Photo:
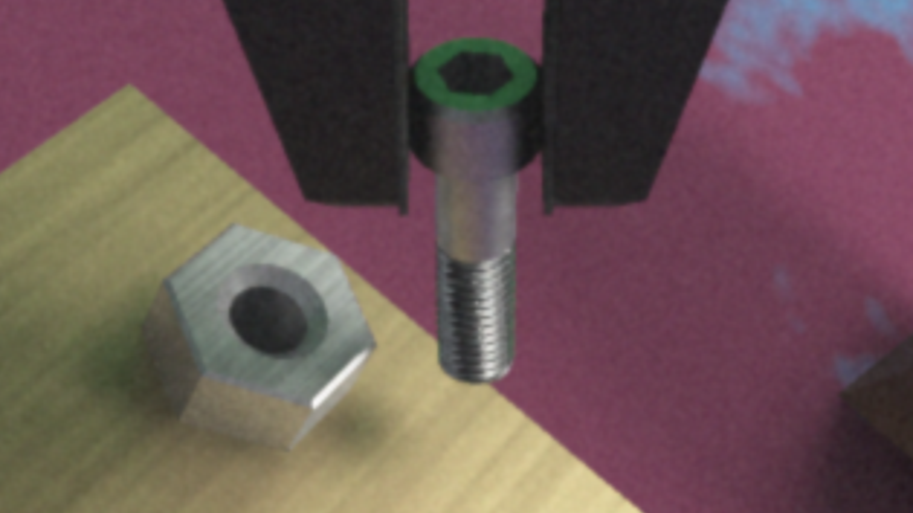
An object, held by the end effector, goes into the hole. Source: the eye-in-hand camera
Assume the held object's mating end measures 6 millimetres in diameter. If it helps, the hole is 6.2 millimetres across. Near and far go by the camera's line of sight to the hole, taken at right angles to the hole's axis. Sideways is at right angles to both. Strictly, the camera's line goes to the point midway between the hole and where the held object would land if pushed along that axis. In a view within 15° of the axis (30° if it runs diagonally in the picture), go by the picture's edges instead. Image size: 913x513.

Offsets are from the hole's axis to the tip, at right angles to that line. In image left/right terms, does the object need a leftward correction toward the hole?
Yes
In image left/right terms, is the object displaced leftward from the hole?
No
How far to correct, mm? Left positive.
15.1 mm
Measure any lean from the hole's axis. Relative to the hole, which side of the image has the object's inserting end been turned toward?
Right
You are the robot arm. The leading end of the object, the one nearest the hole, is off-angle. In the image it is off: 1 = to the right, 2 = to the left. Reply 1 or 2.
1
